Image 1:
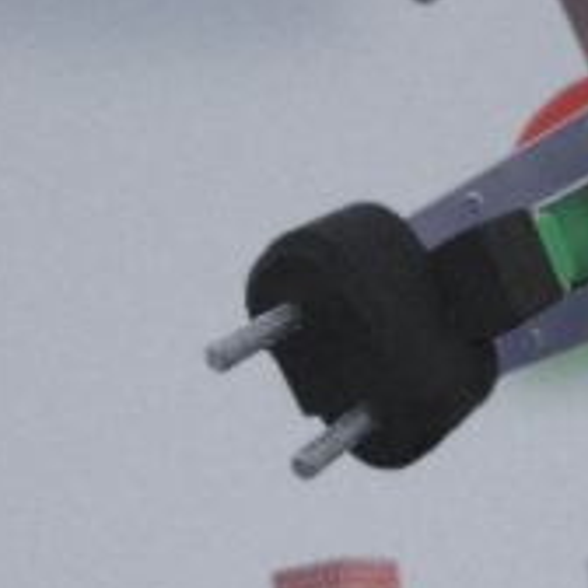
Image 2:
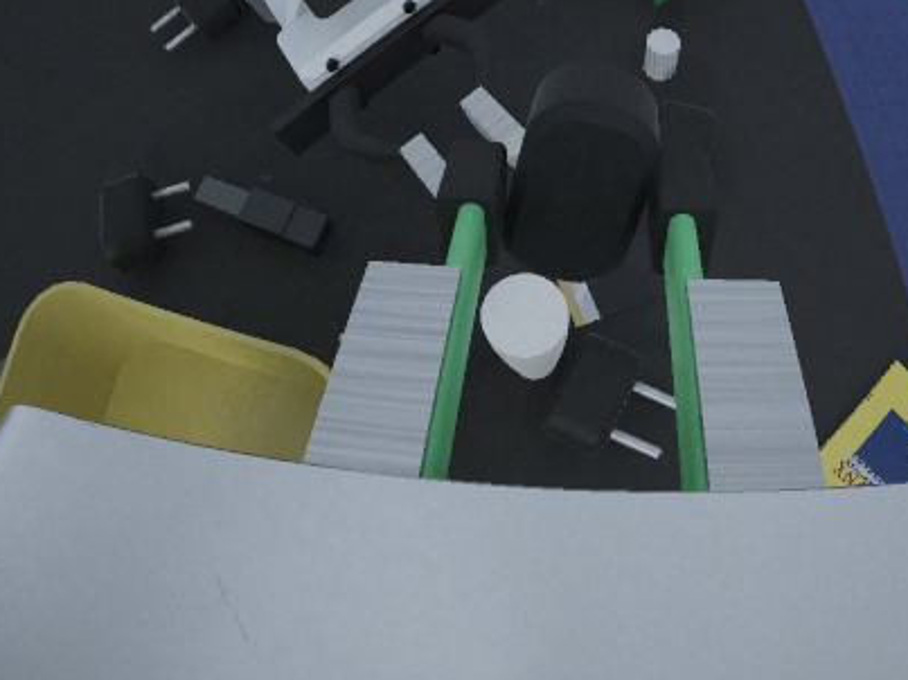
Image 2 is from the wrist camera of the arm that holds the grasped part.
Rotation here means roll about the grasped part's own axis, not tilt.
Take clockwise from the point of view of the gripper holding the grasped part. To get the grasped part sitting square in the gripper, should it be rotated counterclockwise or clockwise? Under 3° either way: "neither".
counterclockwise
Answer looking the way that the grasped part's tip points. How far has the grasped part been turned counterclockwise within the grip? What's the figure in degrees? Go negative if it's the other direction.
-12
